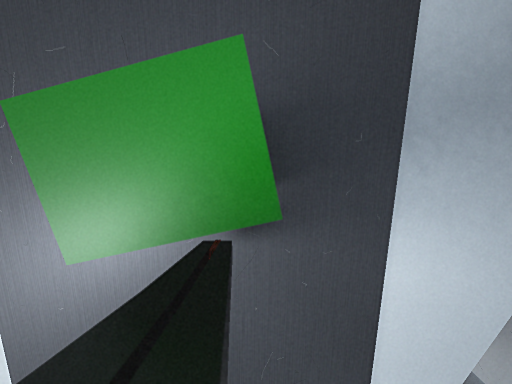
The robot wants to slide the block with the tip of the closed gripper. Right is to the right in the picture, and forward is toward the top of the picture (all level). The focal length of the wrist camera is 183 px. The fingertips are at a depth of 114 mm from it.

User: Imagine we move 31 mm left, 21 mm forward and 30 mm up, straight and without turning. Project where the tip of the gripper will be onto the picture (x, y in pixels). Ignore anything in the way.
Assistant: (134, 232)

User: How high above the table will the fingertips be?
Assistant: 46 mm

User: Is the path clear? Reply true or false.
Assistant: false
